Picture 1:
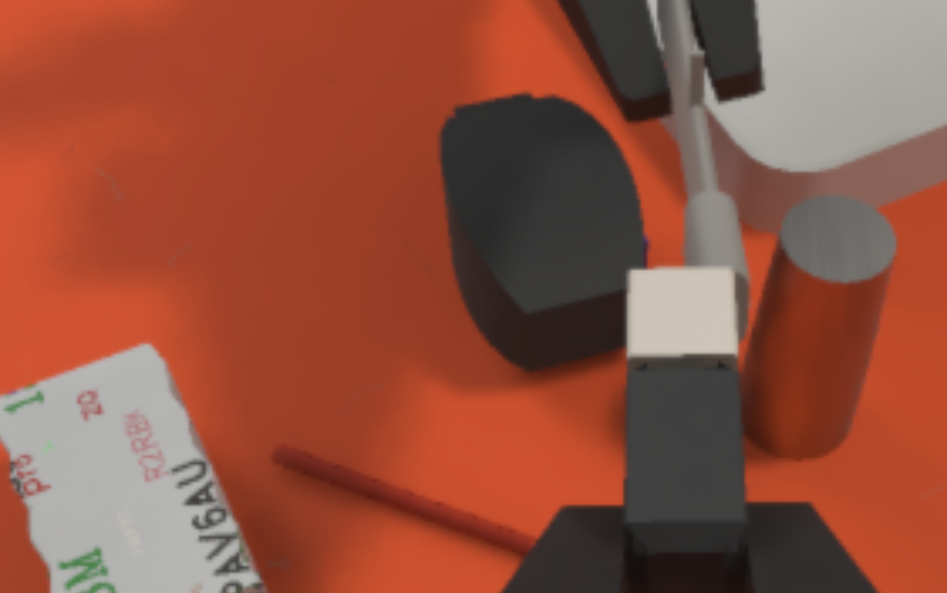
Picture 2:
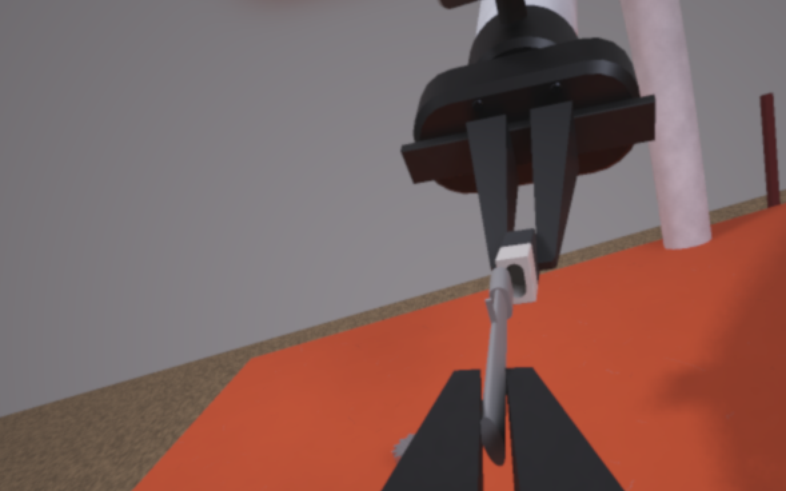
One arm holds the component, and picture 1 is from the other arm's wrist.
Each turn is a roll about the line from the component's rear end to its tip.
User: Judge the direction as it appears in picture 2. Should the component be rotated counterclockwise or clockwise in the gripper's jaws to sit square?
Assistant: clockwise
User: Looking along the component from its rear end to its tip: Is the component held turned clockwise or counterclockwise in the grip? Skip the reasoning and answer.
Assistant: counterclockwise
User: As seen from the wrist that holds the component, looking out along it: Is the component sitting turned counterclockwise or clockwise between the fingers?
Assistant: counterclockwise
